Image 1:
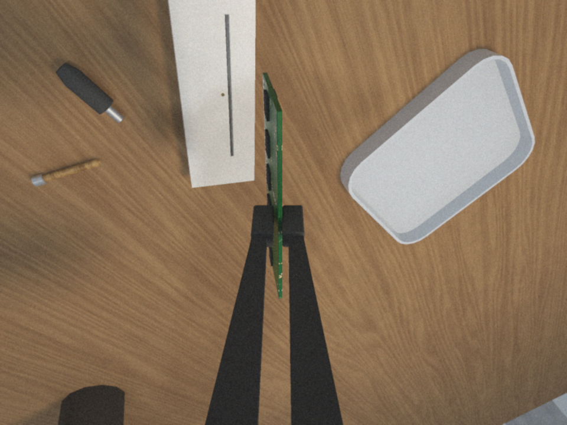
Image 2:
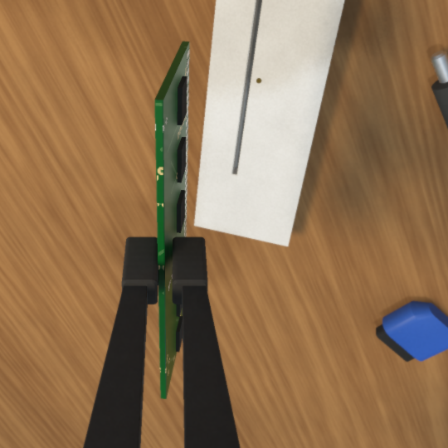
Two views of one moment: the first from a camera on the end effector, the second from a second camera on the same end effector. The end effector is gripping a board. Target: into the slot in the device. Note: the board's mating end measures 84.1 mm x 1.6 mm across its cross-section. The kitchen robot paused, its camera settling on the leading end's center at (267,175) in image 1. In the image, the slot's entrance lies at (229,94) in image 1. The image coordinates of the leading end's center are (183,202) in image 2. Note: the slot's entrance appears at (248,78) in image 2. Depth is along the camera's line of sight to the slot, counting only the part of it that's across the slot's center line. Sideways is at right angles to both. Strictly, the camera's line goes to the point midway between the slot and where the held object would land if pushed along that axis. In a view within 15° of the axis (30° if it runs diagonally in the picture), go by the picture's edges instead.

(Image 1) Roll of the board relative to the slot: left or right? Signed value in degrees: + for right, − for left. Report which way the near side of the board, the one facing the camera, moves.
-3
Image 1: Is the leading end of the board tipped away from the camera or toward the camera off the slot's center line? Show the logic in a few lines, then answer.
If it were straight, the board would be seen about 37° from end-on
It's seen about 35° from end-on
Its tail end leans 37 - 35 = 2° toward the camera, so its leading end points away from the camera
Answer: away
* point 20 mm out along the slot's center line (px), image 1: (236,107)
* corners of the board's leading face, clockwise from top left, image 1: (262,78), (267,78), (271,243), (268,243)
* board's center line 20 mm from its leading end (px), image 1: (275,204)
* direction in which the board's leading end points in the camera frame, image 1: [-0.17, -0.63, 0.75]
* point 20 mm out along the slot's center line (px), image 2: (237,99)
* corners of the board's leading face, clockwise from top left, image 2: (182,49), (189,50), (184,312), (179,311)
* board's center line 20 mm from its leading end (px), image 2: (170,248)
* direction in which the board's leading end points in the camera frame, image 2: [0.17, -0.61, 0.78]
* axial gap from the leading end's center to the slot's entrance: 88.1 mm
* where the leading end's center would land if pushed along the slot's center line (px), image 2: (247,78)
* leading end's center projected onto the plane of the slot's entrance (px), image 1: (230,94)
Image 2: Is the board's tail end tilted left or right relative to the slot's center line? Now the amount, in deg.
6° right
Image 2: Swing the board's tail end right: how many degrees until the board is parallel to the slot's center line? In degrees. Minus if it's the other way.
-6
